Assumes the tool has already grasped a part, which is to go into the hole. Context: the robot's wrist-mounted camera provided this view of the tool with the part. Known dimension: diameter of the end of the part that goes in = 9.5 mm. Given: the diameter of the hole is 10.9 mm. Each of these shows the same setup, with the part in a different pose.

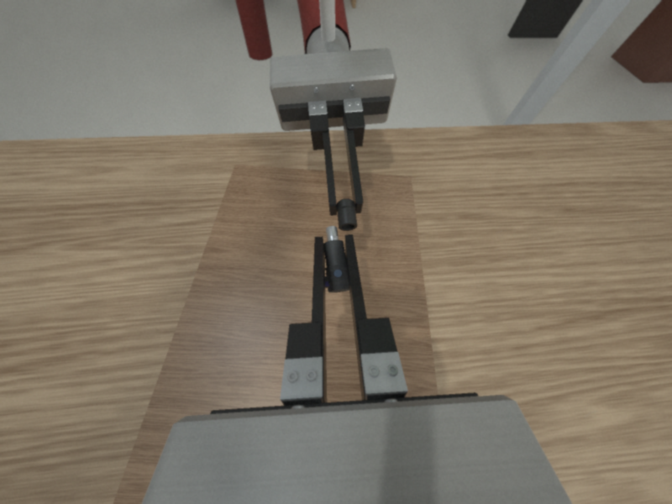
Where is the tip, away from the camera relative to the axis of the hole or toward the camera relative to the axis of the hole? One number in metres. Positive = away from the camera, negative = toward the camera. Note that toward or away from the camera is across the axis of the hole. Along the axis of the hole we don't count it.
-0.0027
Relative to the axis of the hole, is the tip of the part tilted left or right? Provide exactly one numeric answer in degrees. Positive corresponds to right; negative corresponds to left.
-3
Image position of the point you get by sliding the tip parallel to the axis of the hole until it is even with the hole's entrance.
(331, 227)

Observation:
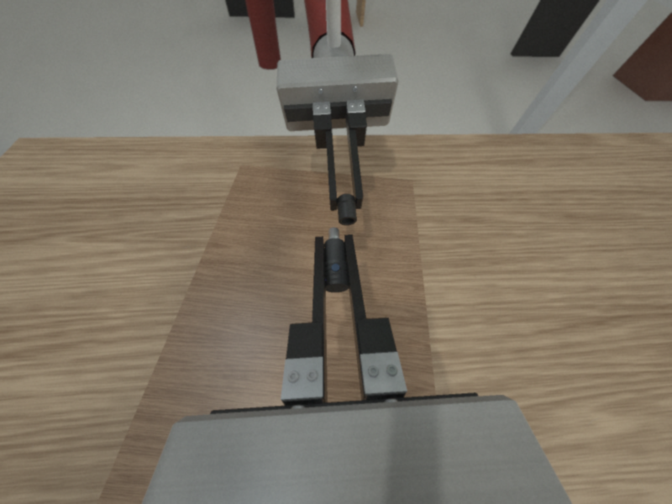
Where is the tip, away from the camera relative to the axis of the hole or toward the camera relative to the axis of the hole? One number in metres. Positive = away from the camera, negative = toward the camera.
0.0001
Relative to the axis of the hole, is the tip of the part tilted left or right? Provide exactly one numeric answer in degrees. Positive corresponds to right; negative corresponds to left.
0
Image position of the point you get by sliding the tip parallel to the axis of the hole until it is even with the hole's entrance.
(333, 222)

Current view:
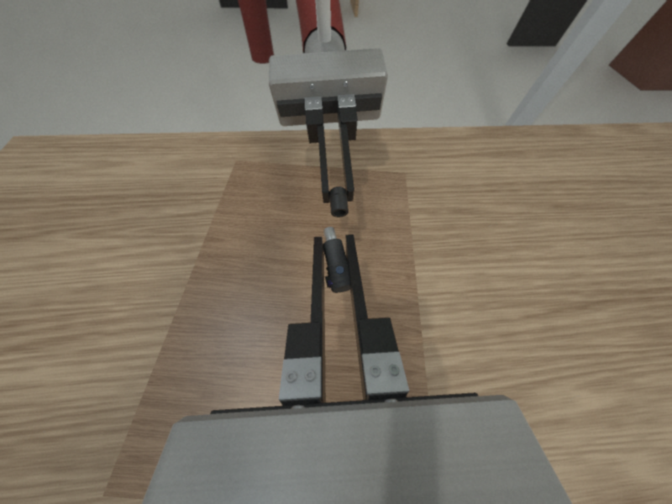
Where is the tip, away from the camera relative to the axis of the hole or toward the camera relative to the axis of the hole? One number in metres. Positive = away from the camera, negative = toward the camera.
-0.0064
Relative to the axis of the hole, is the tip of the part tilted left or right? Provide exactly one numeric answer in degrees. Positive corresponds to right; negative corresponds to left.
-9
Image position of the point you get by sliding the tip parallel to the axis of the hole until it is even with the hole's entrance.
(327, 210)

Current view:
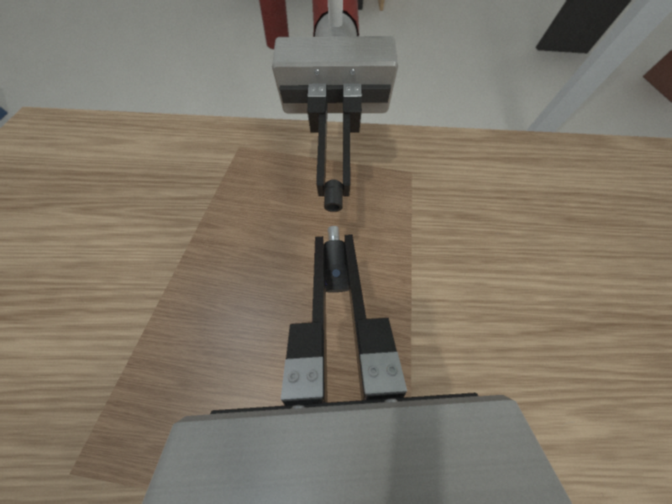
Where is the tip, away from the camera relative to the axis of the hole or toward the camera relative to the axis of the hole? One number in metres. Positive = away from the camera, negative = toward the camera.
0.0026
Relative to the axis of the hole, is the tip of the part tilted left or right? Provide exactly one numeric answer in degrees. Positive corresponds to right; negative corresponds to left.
-4
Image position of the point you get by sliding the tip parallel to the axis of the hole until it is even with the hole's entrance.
(333, 209)

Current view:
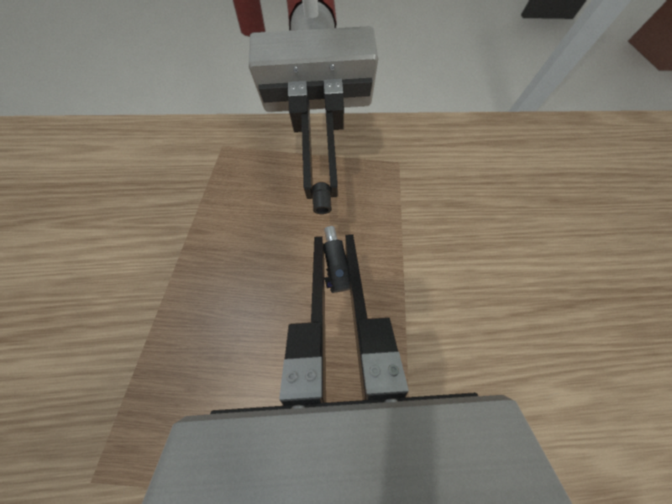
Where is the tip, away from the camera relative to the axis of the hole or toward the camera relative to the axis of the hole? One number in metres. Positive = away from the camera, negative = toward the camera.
-0.0014
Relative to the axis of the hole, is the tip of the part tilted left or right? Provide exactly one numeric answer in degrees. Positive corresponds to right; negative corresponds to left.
-8
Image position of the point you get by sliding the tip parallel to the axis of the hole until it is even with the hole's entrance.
(328, 209)

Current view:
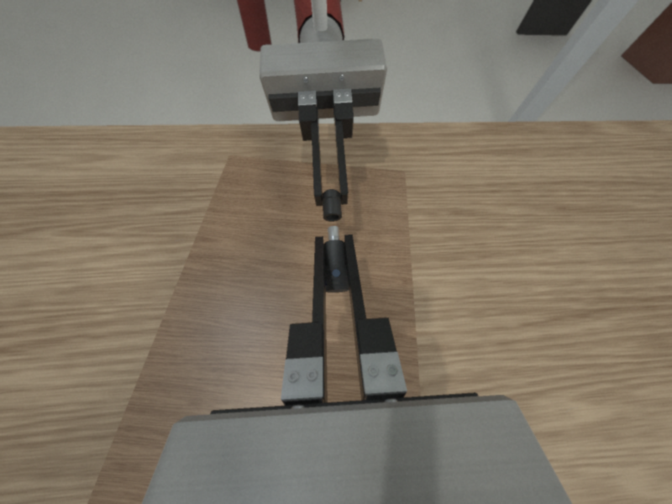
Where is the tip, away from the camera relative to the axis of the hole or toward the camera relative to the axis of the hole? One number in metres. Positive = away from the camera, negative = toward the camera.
0.0000
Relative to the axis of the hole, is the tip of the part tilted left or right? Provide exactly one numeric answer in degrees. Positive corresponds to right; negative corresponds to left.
0
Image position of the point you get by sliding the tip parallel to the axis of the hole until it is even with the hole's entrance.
(332, 217)

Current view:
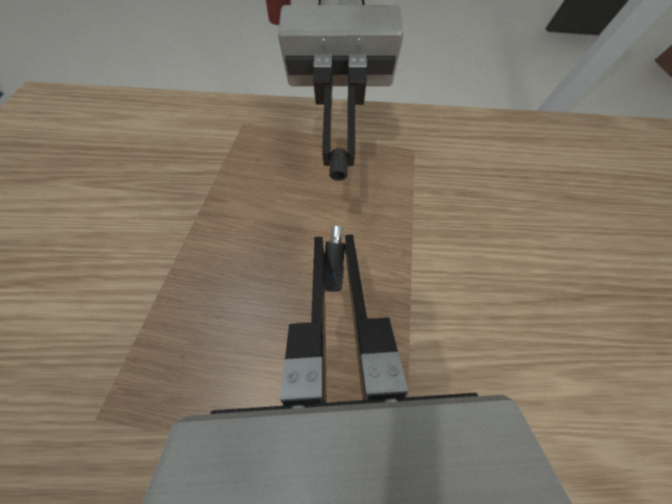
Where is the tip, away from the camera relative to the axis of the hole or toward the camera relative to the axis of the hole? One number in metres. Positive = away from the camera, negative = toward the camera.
-0.0035
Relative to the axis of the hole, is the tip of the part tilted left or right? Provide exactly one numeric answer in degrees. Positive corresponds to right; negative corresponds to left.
5
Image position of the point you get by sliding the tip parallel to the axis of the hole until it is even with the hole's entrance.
(338, 173)

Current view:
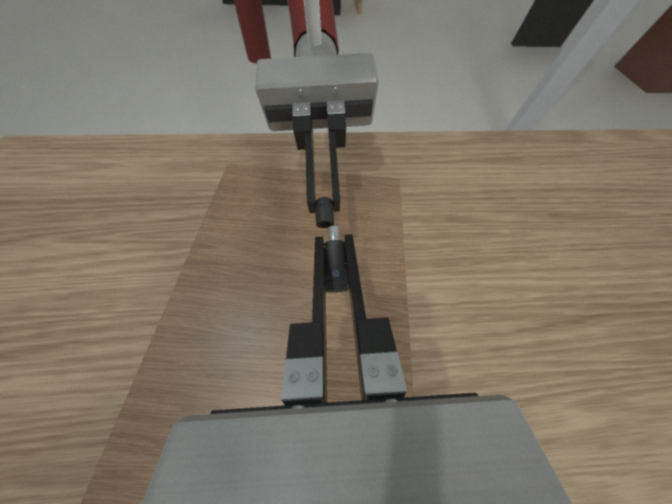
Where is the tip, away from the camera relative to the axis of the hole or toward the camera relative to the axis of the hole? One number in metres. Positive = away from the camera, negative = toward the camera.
-0.0057
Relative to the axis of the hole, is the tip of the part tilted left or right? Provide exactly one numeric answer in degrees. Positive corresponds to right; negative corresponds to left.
1
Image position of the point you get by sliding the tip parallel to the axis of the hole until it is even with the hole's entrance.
(333, 221)
